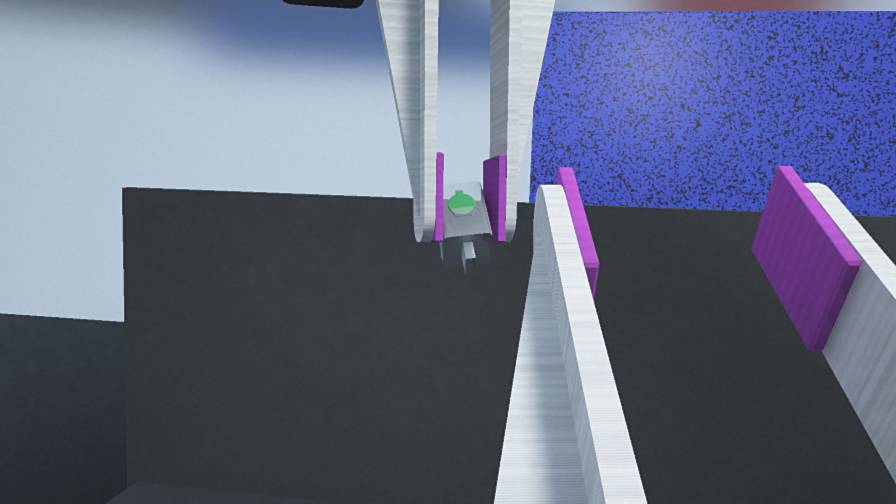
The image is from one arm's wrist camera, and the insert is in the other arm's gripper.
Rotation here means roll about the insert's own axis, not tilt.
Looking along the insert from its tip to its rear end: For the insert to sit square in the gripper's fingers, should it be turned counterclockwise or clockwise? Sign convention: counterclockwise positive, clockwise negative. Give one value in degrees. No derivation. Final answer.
-11
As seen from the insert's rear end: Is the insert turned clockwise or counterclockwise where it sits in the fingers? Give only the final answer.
clockwise
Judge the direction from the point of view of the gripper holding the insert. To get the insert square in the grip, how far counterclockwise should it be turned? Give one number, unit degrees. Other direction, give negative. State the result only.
11
